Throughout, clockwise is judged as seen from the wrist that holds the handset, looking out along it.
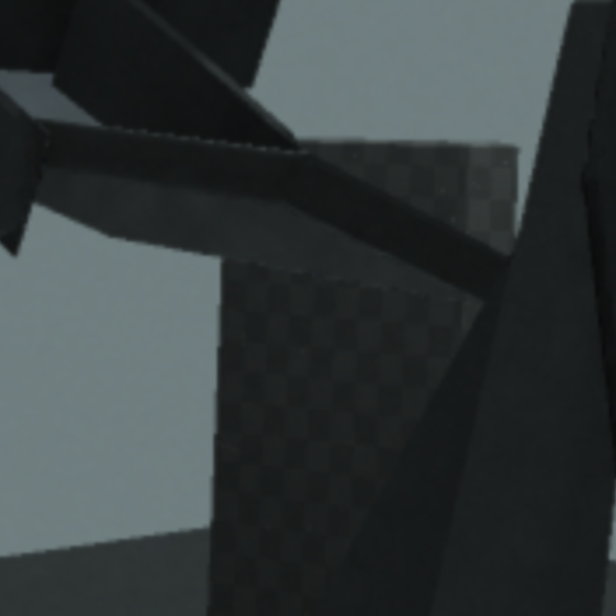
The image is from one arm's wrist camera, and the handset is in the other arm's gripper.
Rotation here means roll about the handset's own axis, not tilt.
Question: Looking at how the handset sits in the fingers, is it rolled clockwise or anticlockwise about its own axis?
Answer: anticlockwise

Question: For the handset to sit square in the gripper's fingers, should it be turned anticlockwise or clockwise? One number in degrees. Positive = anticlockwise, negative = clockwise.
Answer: -20
